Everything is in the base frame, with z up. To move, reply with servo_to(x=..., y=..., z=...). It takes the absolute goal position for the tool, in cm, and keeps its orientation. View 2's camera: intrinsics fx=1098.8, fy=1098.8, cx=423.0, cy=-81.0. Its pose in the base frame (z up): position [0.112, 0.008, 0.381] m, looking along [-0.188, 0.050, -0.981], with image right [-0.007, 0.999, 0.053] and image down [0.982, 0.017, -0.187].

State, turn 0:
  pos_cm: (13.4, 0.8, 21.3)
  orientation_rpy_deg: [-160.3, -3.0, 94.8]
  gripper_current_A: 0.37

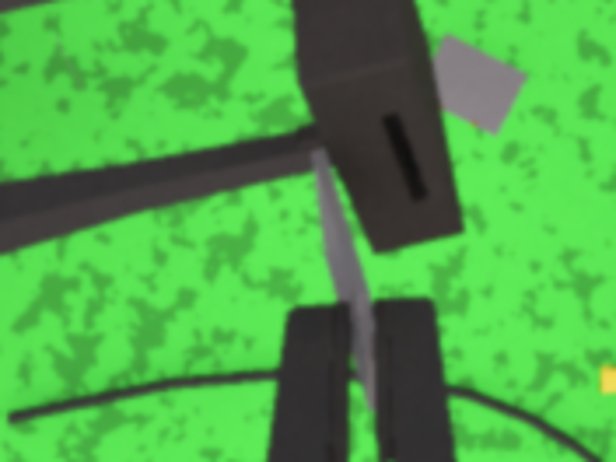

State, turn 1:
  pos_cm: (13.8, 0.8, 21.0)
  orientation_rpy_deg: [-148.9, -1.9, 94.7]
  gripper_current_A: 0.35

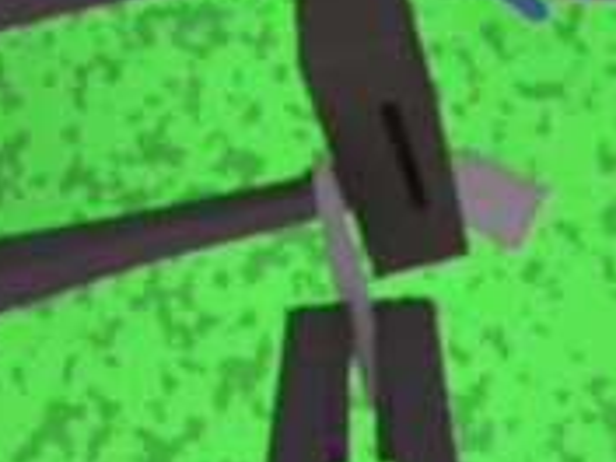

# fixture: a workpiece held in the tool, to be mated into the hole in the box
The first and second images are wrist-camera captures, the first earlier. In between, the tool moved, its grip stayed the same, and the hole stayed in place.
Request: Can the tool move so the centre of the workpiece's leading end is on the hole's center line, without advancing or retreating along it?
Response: servo_to(x=13.3, y=2.2, z=21.3)
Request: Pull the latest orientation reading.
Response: [-148.9, -1.9, 94.7]
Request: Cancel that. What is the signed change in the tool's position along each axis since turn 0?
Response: (0.4, 0.0, -0.3)
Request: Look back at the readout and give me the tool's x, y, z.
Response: (13.8, 0.8, 21.0)
